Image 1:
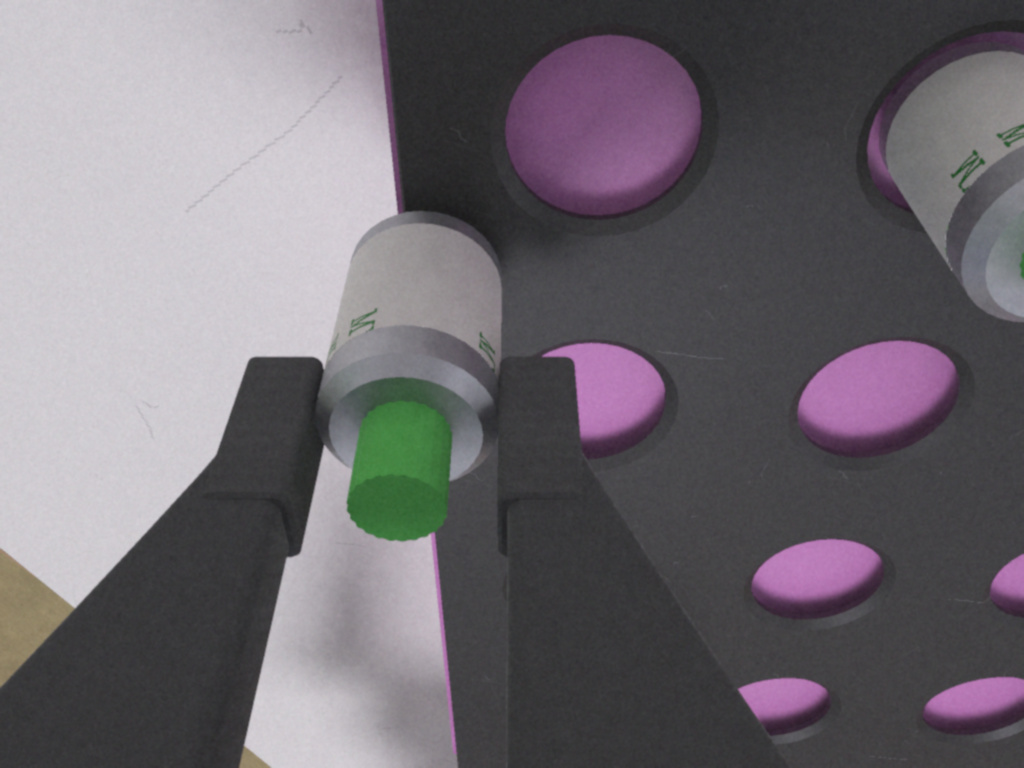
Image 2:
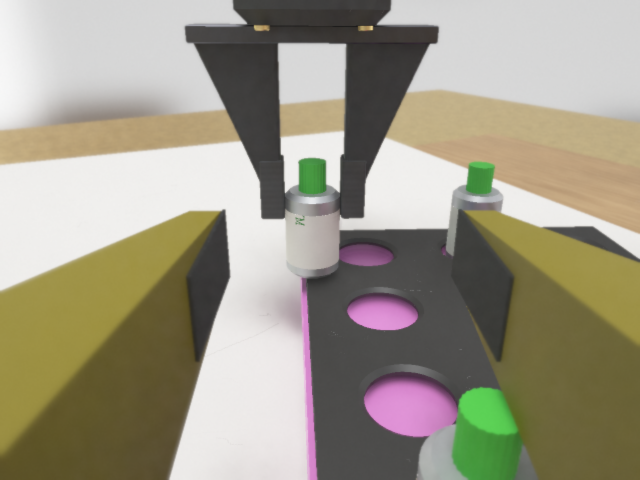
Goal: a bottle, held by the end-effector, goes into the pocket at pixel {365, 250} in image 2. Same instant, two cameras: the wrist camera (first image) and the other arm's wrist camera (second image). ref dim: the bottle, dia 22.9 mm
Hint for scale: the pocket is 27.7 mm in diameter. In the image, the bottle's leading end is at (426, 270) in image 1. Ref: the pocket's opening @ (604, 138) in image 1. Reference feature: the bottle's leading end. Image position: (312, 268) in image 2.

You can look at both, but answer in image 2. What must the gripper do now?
Move the bottle 23.9 mm to the right and 23.0 mm away from the viewer. Then push it straight in.
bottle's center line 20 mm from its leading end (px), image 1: (416, 352)
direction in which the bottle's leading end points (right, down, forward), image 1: [0.00, -0.65, 0.76]
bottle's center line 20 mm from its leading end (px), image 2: (312, 226)
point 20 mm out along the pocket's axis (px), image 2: (367, 211)
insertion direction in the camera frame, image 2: [0.00, 0.91, 0.41]
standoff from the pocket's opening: 1.7 mm
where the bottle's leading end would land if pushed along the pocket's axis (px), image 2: (312, 271)
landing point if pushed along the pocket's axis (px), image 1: (427, 264)
